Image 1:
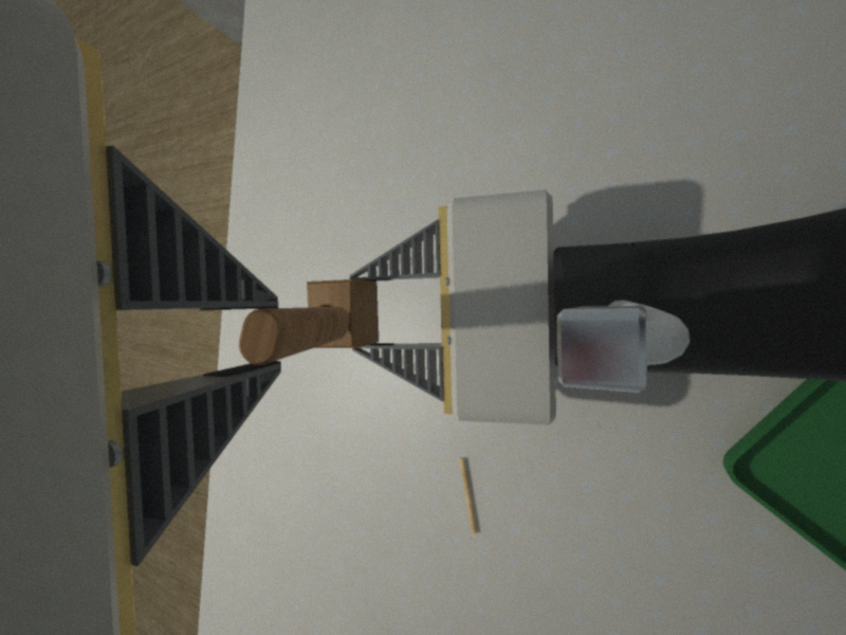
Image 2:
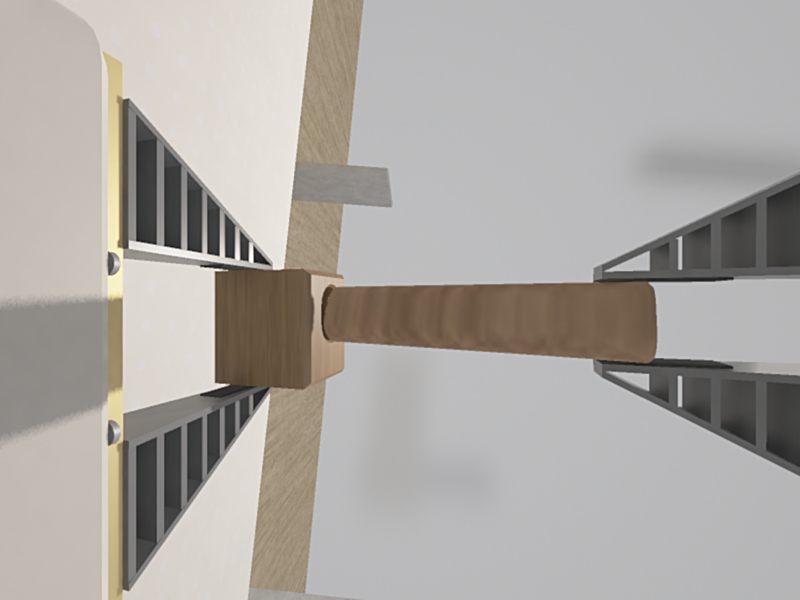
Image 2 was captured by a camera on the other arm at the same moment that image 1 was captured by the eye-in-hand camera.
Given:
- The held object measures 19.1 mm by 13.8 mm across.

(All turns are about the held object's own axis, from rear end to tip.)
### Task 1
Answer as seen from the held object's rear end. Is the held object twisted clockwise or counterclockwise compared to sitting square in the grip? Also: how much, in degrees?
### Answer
16 deg clockwise
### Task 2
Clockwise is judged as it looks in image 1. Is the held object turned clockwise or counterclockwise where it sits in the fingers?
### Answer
Clockwise
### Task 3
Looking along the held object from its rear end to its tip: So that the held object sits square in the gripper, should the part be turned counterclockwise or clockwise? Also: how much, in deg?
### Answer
16 deg counterclockwise
